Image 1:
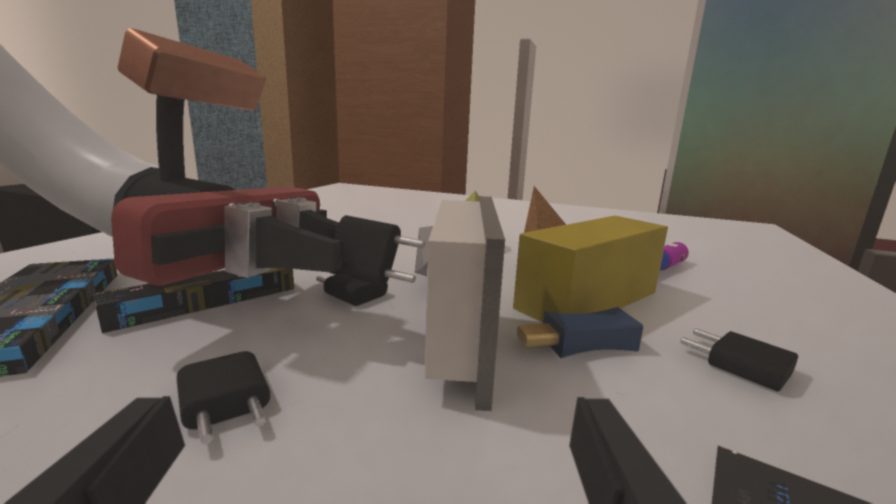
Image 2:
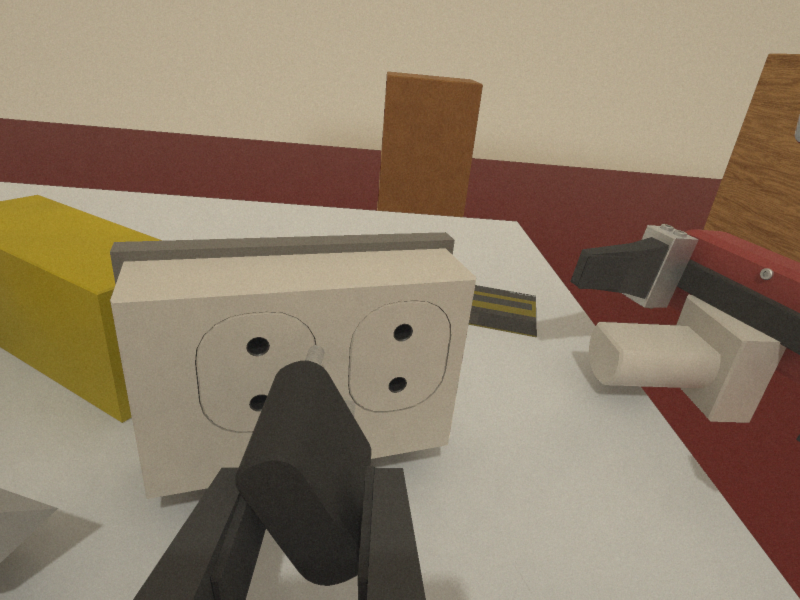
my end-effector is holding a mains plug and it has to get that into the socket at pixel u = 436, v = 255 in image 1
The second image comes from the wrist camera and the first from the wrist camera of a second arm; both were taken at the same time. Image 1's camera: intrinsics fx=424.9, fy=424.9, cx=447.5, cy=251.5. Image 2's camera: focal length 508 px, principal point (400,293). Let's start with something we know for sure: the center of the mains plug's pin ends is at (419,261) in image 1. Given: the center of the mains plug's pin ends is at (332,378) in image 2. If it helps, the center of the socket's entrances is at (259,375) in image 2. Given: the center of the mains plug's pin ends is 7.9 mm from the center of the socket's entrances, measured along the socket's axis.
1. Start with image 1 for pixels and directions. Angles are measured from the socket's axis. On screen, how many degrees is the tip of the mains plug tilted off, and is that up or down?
9°, down

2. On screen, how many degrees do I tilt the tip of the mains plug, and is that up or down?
9°, up

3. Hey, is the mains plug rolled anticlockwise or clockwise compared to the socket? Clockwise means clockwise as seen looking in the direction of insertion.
anticlockwise

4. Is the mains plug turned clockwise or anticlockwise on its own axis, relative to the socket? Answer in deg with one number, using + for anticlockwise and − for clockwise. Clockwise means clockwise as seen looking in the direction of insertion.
29

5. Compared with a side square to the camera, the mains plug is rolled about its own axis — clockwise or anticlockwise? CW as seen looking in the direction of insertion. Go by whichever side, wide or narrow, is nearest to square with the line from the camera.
anticlockwise

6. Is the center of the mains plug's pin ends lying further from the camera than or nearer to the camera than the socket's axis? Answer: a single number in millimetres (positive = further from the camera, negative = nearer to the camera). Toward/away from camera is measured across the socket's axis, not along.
-18.6

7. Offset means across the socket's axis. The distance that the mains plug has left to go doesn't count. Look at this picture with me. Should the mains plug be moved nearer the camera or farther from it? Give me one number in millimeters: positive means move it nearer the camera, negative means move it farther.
-18.6 mm

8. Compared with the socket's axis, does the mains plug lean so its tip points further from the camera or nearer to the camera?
nearer

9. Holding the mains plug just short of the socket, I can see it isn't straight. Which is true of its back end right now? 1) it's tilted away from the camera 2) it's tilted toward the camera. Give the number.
1

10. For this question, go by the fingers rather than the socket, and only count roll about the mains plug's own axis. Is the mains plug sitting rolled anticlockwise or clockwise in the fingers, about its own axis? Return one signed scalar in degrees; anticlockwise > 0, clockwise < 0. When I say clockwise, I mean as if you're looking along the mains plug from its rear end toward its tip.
25
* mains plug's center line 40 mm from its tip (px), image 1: (354,247)
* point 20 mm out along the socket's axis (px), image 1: (401,253)
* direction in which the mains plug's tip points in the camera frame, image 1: [0.93, 0.19, -0.32]
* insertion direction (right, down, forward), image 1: [1.00, 0.05, -0.03]
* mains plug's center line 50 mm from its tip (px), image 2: (302,526)
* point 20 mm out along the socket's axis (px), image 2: (266,422)
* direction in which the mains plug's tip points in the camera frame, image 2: [-0.01, -0.39, 0.92]
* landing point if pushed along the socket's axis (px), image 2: (326,363)
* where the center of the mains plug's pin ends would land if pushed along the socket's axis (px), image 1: (434,262)

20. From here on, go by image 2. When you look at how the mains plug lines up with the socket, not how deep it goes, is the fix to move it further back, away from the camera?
No

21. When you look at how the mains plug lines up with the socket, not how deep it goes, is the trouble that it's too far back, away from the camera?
Yes
